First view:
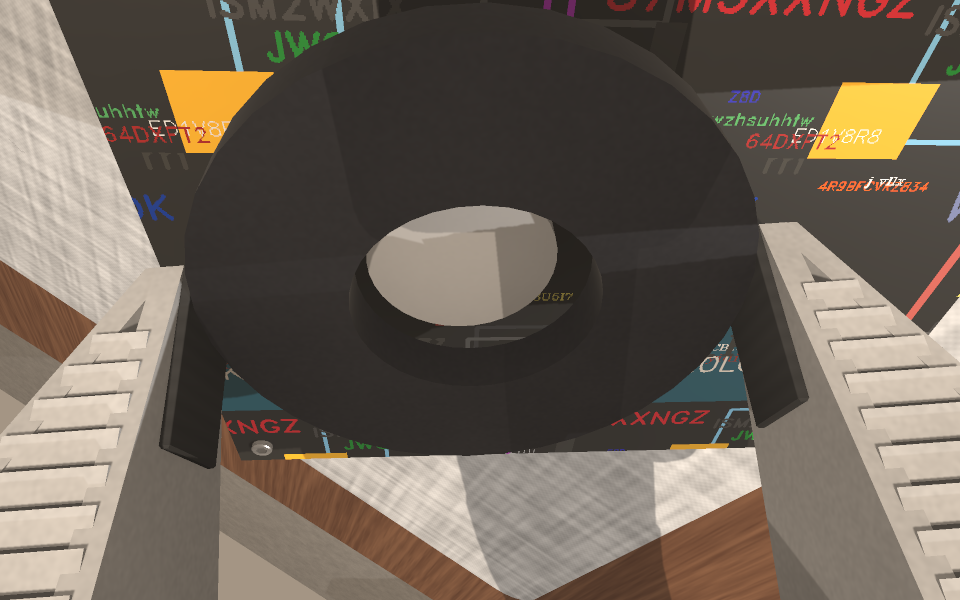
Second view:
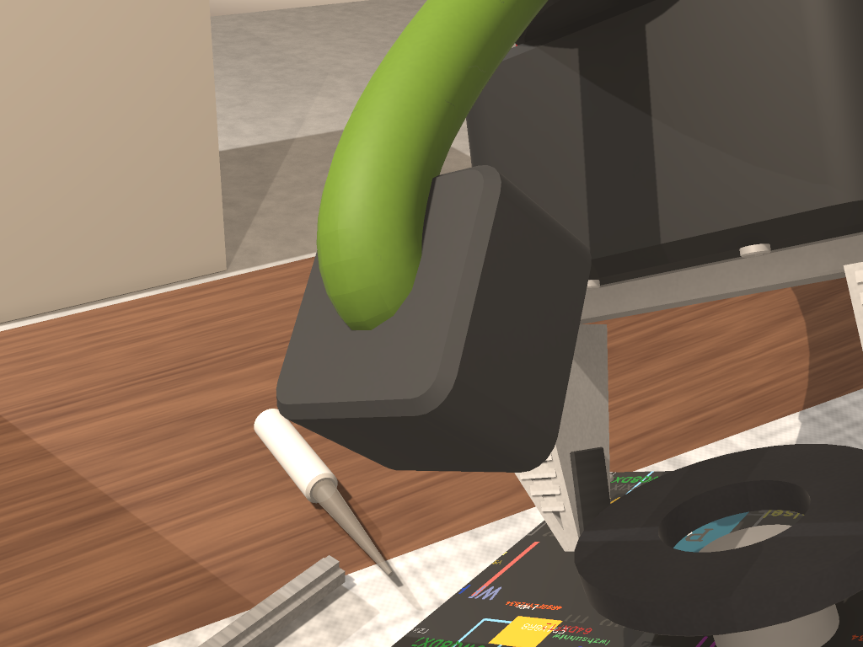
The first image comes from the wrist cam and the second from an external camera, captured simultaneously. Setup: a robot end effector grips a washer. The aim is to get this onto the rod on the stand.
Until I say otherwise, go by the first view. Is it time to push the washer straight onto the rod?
Yes. It's lined up and straight, so push it straight on.
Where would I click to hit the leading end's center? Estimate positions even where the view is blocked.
x=474, y=270
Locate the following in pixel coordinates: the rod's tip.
x=462, y=261
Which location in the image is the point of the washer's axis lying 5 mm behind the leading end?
x=476, y=299
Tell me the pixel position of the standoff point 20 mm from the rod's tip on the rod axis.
x=469, y=395
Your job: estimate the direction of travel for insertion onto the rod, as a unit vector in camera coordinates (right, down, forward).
[-0.06, -0.71, 0.70]
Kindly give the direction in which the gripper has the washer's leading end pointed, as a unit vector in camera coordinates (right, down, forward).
[-0.06, -0.71, 0.70]
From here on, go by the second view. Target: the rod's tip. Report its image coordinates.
x=752, y=554
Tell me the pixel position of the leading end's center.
x=742, y=545
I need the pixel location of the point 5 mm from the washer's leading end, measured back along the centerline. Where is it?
x=734, y=521
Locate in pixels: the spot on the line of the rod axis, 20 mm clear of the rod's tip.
x=721, y=456
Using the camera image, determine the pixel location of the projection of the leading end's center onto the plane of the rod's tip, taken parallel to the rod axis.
x=745, y=555
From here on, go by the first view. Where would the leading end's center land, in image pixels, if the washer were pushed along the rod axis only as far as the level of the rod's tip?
x=473, y=258
